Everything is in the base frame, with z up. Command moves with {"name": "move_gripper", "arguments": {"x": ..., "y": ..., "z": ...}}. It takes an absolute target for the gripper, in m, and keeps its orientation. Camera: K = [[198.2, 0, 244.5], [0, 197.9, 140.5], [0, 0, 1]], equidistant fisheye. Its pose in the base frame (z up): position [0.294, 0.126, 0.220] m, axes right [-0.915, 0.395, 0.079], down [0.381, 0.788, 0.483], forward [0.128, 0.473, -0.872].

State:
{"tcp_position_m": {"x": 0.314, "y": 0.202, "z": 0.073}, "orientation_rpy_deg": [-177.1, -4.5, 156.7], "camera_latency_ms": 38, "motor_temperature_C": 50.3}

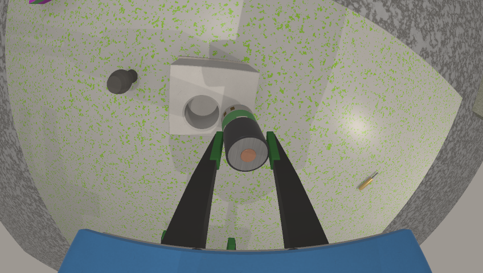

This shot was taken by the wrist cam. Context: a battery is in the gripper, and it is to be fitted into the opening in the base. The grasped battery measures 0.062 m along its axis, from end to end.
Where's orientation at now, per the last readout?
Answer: [-177.1, -4.5, 156.7]

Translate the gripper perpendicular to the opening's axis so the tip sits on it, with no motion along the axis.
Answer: {"name": "move_gripper", "arguments": {"x": 0.344, "y": 0.182, "z": 0.076}}
